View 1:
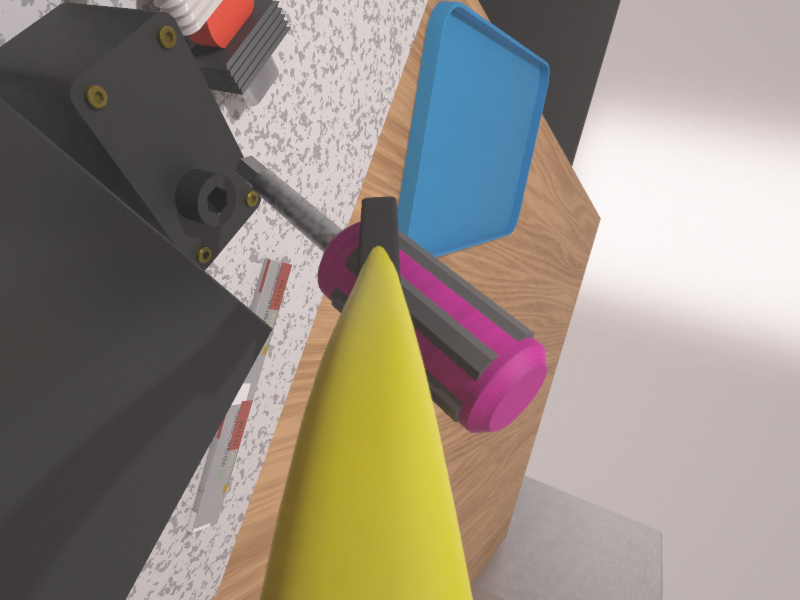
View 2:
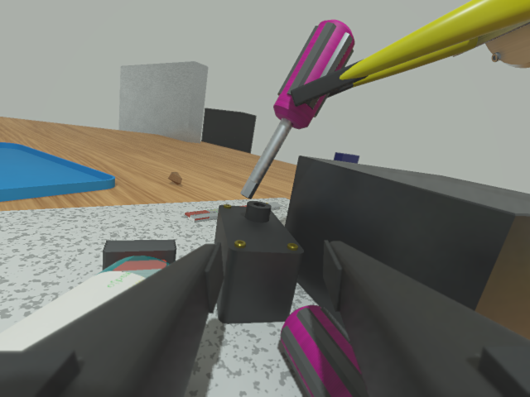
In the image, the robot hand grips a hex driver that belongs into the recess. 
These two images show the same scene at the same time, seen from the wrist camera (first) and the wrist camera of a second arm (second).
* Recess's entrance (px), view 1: (217, 200)
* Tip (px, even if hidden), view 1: (245, 166)
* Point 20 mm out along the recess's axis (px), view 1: (271, 215)
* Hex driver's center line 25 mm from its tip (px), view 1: (294, 207)
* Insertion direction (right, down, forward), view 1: [-0.87, -0.27, 0.41]
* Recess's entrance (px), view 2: (259, 204)
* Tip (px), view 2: (245, 196)
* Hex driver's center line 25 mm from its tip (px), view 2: (266, 158)
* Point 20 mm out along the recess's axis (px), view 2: (264, 172)
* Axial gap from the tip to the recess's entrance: 6 mm
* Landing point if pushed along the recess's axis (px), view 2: (244, 205)
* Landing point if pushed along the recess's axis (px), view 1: (231, 163)
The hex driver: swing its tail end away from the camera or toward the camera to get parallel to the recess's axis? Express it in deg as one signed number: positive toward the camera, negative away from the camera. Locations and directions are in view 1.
-12
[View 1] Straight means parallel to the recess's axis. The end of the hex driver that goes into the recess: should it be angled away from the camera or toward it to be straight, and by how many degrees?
Toward the camera, 12°
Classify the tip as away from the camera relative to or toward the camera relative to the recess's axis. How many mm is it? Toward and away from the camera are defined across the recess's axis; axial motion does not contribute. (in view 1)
Away, 2 mm
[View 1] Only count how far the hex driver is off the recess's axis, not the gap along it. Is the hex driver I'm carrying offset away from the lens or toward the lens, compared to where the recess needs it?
It's offset away from the lens.
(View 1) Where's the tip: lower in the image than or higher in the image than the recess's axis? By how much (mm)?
Higher, 12 mm
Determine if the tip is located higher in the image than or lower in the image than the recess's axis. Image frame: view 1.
Higher
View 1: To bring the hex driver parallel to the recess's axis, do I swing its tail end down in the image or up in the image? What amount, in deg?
Up, 18°
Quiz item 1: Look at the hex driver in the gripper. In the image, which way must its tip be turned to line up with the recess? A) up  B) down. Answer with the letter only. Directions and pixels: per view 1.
B
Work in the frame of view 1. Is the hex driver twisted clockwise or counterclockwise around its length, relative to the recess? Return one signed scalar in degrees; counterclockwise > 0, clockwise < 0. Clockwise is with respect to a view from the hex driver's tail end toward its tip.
-20
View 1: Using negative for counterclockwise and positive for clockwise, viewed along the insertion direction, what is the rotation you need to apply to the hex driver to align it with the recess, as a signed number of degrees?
-20°
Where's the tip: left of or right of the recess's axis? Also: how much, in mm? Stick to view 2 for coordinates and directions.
Left, 9 mm
